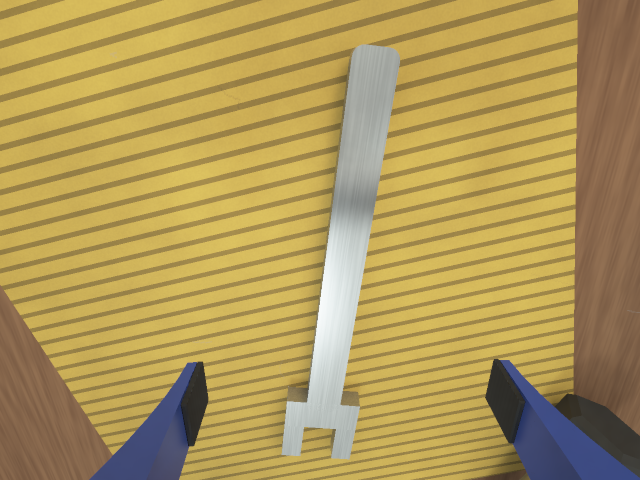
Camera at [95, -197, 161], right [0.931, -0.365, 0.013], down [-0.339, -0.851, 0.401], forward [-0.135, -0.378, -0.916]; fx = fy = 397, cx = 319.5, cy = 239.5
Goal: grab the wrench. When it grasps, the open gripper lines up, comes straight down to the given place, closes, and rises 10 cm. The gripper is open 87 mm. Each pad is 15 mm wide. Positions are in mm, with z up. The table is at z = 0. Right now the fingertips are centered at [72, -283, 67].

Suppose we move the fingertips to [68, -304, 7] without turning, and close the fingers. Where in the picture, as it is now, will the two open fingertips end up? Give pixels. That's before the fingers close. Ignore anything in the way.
[252, 321] and [438, 320]

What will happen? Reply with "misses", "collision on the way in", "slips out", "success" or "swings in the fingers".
success
